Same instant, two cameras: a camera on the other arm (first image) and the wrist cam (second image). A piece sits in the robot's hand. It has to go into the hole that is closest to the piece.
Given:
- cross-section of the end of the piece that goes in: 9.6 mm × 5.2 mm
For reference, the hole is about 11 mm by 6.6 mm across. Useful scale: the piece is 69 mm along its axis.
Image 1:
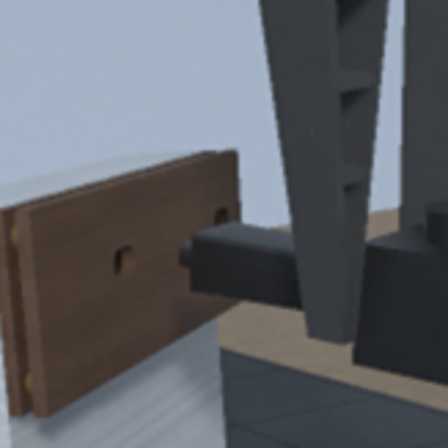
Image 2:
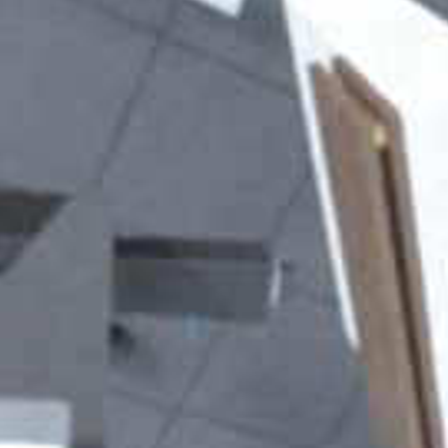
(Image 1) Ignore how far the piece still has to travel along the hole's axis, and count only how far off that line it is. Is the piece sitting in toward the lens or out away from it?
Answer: in

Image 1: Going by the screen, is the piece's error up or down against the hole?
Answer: The error is up on the screen.

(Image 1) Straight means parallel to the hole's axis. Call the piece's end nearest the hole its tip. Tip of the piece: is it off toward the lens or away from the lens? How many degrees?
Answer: Away from the lens, 17°

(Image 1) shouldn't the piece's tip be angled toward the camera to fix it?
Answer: yes

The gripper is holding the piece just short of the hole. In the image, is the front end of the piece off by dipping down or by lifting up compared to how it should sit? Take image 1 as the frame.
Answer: up

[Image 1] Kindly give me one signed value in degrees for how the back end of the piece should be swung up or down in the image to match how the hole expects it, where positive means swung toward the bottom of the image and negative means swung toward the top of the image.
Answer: -9°
